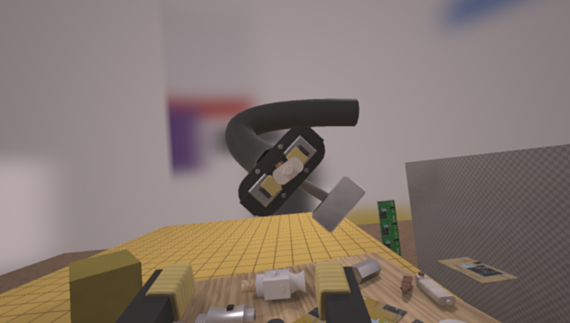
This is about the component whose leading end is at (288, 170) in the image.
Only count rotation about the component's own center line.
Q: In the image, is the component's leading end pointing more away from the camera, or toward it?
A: toward
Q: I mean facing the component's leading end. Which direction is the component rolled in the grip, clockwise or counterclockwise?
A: clockwise
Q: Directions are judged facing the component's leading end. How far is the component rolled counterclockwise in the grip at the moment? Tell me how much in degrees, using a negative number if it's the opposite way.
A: -10.9
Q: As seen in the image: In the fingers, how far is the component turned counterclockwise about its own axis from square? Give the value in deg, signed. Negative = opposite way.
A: -10.9
